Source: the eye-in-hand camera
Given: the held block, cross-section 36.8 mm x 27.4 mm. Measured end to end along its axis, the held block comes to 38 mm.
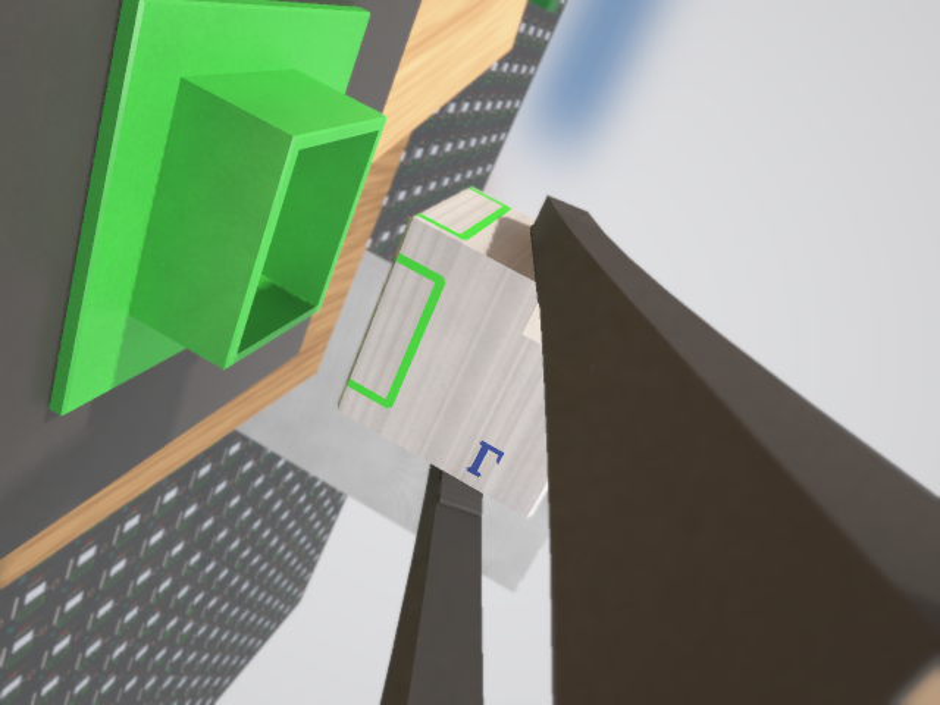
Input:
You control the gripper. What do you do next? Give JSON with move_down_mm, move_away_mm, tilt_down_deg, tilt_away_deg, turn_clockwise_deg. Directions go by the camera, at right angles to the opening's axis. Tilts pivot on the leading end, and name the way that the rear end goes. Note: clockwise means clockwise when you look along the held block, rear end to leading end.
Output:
{"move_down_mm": -0.5, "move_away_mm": 0.1, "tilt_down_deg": 0, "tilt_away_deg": 0, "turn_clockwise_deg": 0}
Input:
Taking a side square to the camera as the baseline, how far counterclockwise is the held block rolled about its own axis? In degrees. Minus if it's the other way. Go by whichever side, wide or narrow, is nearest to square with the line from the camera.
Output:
26
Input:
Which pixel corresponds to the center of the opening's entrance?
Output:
(309, 239)
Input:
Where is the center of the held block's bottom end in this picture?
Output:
(403, 293)
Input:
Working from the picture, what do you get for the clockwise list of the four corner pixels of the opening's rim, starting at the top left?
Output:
(299, 149), (379, 130), (317, 305), (236, 355)
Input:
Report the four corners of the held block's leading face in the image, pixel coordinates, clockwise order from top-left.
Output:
(409, 218), (465, 188), (398, 350), (337, 403)
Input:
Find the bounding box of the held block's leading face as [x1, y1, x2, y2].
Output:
[337, 188, 465, 403]
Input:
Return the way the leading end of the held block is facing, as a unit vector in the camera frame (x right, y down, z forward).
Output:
[-0.87, -0.48, 0.12]
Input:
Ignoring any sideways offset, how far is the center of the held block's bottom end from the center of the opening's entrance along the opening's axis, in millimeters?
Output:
19.5 mm
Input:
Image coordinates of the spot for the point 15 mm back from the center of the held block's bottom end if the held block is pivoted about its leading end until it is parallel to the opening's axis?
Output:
(478, 334)
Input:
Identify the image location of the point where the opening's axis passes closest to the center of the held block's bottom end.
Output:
(404, 291)
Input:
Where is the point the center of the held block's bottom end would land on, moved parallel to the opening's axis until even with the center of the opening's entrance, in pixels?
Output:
(308, 241)
